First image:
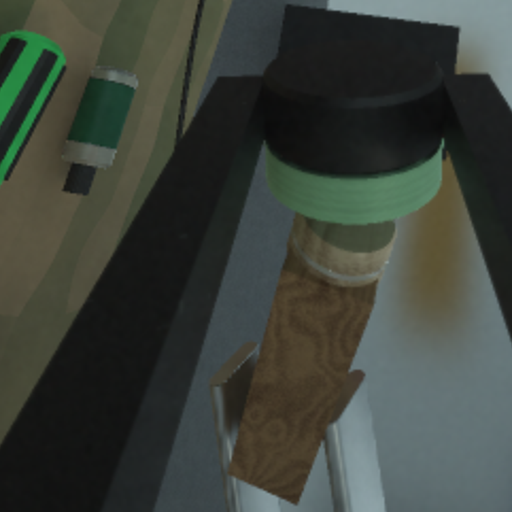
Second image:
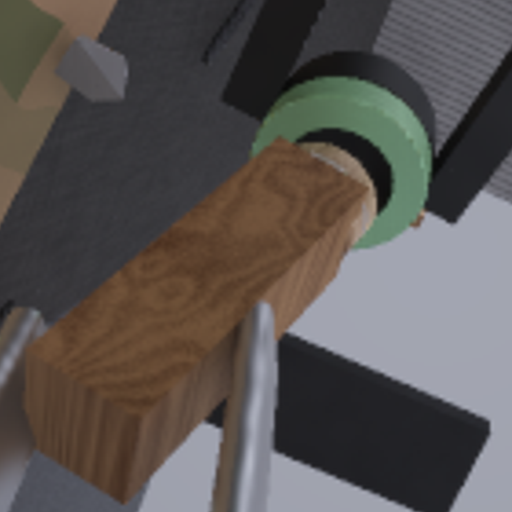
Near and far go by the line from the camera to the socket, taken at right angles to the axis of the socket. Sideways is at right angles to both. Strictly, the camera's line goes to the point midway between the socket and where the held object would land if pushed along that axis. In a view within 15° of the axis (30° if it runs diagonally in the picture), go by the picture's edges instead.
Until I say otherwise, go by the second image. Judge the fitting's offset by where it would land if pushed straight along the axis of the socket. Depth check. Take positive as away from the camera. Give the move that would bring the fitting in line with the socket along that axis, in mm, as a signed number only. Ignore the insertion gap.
+2.3
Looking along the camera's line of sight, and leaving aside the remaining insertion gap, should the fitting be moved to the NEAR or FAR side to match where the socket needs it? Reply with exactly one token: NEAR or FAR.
FAR
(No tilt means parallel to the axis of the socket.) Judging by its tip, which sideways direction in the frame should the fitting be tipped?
Left
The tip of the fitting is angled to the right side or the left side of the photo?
It is angled to the right side.
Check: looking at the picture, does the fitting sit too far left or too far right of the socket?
Too far left
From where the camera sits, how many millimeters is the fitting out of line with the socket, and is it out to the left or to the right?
0.8 mm, to the left
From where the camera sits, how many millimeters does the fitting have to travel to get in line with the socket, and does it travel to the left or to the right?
0.8 mm, to the right
